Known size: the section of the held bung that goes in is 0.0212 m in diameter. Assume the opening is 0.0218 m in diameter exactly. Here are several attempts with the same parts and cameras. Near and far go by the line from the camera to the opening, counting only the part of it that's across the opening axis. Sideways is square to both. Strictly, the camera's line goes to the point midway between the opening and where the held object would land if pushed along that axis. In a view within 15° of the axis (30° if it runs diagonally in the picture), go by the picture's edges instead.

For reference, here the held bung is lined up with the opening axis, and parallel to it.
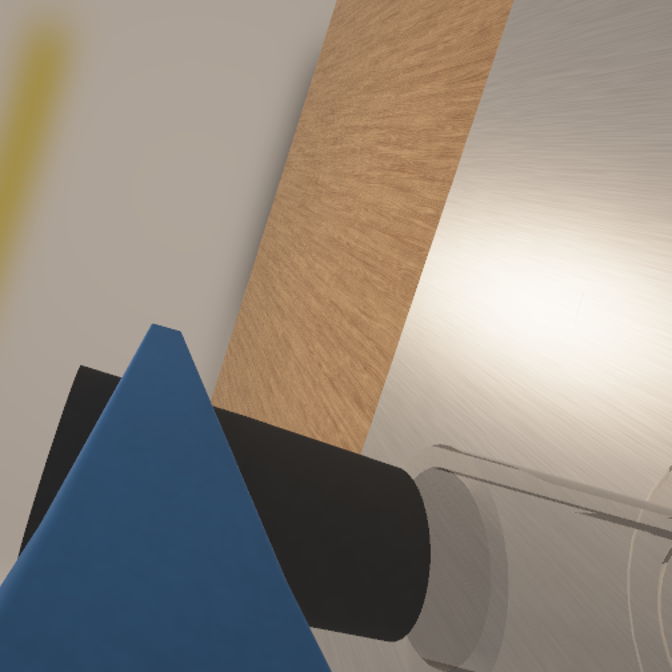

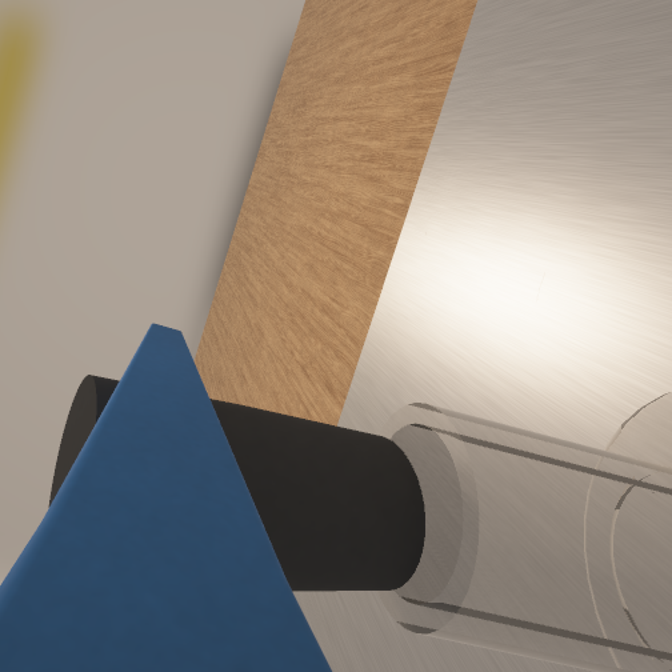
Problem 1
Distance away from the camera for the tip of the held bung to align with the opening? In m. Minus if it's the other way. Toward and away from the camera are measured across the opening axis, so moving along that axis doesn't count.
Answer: -0.0032
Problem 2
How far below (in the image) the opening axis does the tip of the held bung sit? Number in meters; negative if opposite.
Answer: +0.0011
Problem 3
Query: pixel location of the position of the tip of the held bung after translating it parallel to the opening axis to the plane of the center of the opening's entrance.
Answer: [398, 513]

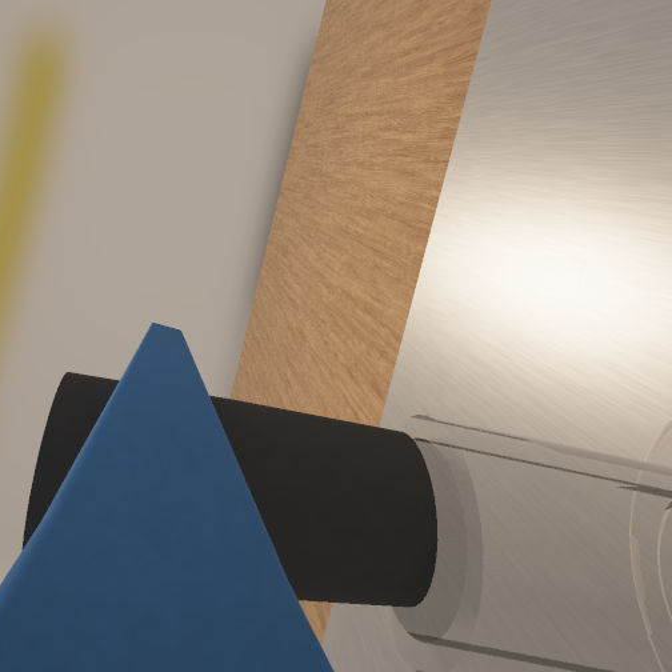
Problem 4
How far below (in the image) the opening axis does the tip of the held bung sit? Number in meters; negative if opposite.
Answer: -0.0017
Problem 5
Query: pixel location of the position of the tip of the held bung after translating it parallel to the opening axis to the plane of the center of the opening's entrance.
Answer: [418, 516]
